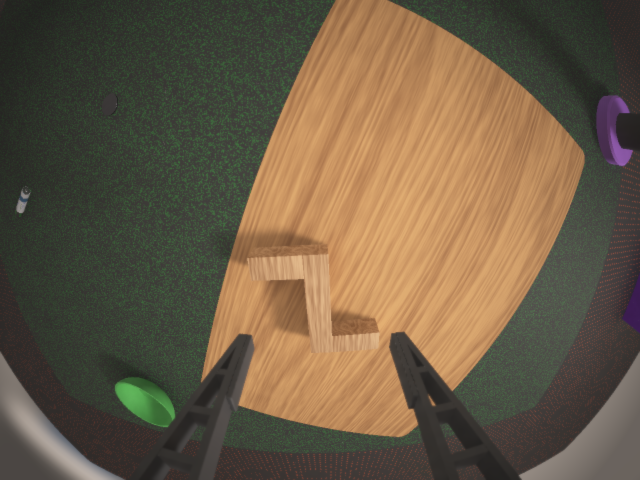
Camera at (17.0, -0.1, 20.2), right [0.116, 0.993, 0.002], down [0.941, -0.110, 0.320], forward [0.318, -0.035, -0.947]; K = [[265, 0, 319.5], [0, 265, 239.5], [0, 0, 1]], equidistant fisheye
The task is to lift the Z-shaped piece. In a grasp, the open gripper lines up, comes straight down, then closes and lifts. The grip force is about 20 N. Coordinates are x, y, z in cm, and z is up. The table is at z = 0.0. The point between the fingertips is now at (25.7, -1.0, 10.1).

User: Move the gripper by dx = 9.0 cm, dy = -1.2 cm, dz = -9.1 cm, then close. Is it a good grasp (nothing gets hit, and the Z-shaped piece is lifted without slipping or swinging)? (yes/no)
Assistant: no
